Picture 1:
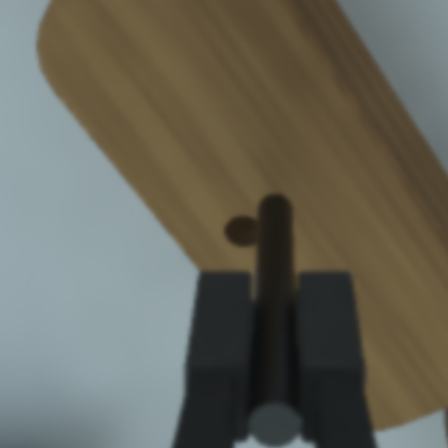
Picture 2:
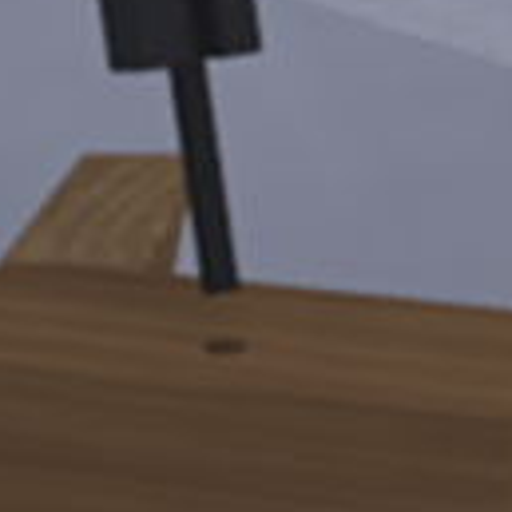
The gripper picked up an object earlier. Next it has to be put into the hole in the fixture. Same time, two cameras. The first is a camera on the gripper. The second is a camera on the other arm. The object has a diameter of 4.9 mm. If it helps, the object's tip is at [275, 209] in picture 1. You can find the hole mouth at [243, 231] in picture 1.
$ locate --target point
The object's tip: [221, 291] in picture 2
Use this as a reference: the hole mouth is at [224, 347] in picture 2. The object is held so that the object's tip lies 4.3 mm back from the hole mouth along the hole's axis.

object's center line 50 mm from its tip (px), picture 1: [274, 408]
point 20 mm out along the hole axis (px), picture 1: [236, 323]
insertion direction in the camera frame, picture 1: [0.05, -0.53, 0.85]
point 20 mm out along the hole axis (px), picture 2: [218, 190]
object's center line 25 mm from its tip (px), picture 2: [190, 90]
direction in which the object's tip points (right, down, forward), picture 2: [0.12, 0.97, 0.19]
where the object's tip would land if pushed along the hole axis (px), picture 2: [222, 323]
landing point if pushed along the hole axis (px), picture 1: [275, 192]

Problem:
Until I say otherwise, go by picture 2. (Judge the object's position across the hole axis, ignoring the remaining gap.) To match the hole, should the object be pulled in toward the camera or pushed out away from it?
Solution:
Pulled in

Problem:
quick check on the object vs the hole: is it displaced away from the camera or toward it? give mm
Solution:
away from the camera, 8 mm

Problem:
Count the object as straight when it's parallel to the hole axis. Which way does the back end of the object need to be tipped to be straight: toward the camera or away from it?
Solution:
The back end needs to be tipped toward the camera.

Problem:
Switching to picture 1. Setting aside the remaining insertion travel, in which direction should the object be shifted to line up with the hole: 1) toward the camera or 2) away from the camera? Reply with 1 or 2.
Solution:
2

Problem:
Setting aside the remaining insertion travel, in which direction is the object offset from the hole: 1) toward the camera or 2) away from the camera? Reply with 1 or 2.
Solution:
1
